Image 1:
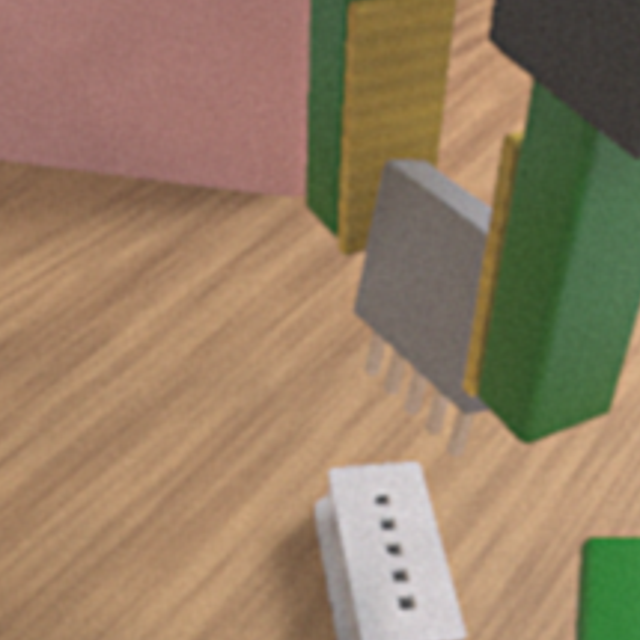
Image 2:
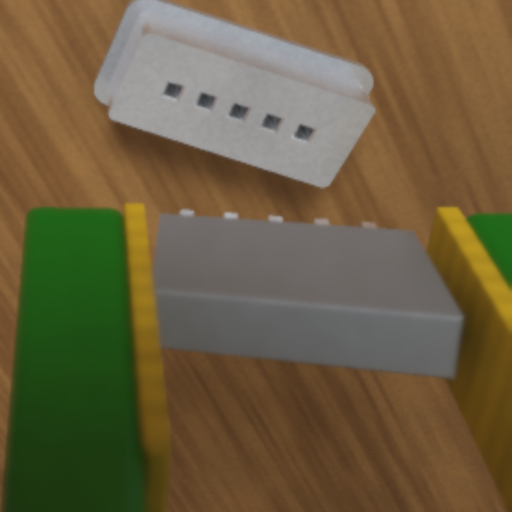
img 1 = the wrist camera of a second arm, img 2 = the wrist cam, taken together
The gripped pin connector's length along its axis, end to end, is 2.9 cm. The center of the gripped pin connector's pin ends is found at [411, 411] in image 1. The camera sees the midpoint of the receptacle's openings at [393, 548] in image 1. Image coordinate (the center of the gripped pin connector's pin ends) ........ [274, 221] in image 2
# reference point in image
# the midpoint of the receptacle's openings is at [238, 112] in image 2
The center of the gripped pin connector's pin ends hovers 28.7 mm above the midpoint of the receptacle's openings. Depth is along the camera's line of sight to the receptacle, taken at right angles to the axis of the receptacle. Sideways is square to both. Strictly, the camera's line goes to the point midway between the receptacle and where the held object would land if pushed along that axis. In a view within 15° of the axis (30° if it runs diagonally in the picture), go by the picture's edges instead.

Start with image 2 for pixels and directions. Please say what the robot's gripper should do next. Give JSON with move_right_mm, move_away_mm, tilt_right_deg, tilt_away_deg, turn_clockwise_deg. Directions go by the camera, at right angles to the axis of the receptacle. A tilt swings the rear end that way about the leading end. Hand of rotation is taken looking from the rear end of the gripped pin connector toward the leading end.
{"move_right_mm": 0.0, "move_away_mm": 0.0, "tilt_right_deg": 2, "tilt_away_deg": 15, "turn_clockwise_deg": 20}
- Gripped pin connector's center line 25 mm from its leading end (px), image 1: [456, 236]
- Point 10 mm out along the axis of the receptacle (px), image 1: [399, 504]
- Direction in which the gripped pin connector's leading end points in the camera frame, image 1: [-0.23, 0.82, 0.53]
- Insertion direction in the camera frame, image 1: [-0.10, 0.69, 0.72]
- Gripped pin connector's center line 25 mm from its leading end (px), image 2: [293, 312]
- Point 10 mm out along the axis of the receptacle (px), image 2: [249, 146]
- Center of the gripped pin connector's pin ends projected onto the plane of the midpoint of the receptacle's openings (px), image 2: [238, 112]
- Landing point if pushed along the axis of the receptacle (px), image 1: [393, 548]
